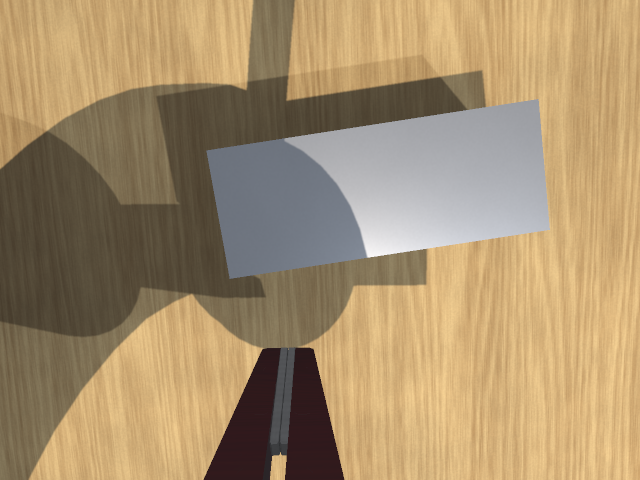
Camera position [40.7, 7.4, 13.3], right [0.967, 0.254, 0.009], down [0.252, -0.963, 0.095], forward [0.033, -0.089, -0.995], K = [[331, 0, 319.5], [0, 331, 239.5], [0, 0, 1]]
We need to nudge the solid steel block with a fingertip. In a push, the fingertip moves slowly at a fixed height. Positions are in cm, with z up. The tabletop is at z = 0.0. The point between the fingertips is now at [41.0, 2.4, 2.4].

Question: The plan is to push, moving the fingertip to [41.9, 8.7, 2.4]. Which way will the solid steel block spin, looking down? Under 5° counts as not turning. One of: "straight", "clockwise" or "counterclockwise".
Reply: clockwise
